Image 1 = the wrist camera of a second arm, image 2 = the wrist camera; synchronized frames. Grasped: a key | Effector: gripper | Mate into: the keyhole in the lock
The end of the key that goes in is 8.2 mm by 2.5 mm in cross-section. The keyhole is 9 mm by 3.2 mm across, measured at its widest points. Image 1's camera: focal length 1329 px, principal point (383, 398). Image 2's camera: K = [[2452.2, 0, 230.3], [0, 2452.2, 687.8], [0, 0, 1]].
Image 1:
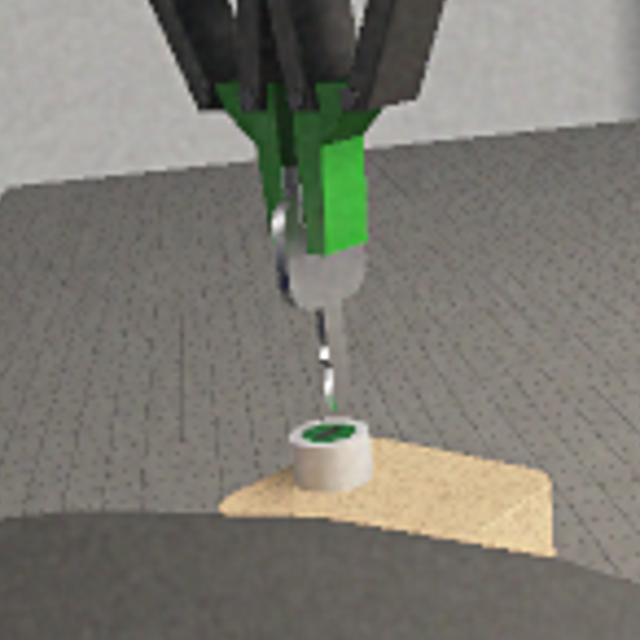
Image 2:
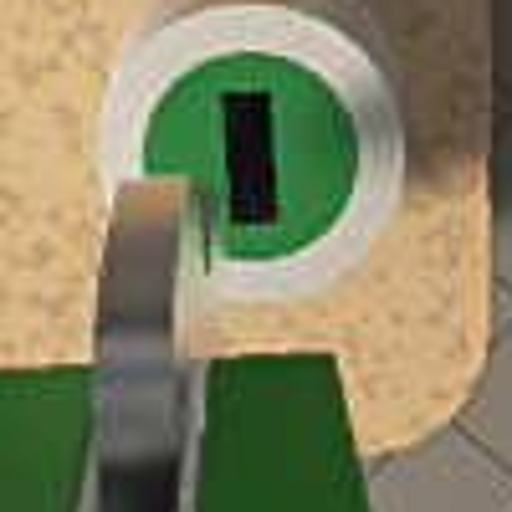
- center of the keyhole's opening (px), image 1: (328, 432)
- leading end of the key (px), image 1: (338, 408)
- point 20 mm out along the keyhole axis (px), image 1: (321, 356)
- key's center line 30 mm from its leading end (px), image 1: (325, 292)
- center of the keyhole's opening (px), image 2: (250, 158)
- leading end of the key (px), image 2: (200, 211)
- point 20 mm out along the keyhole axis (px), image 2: (240, 271)
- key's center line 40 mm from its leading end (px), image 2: (170, 492)
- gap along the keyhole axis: 6.5 mm
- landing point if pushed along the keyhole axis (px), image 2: (205, 177)
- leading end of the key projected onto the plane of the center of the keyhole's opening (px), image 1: (340, 433)

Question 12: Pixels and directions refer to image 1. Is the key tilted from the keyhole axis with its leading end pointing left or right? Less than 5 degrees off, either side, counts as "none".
none

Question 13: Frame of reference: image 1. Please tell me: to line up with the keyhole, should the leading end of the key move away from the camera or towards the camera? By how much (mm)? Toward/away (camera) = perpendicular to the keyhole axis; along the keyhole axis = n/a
away, 1.2 mm

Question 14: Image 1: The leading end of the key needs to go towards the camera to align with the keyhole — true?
no

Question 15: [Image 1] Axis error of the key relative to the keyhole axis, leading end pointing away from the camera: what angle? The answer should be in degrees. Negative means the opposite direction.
0
